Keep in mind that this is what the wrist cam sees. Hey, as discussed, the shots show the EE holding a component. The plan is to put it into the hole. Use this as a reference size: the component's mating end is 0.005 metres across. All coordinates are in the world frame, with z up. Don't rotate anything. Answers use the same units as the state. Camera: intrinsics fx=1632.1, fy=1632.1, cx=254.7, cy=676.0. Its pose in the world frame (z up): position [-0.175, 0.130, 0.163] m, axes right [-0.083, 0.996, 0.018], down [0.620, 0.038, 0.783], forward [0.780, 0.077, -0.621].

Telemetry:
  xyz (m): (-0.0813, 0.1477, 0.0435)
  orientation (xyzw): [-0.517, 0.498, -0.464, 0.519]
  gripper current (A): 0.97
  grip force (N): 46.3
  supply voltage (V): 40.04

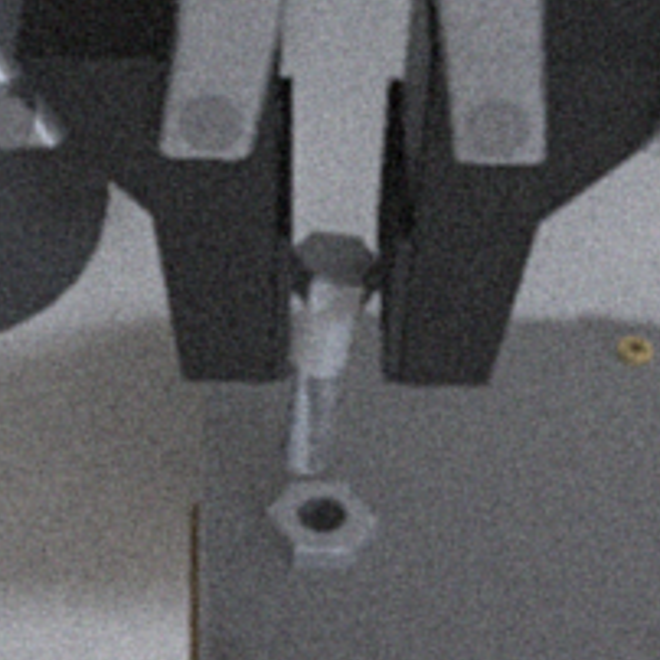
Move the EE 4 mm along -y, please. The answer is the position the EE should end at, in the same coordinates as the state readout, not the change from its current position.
(-0.0813, 0.1437, 0.0435)
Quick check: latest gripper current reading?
0.97 A
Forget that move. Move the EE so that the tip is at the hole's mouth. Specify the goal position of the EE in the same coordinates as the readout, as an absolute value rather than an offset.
(-0.0680, 0.1515, 0.0382)
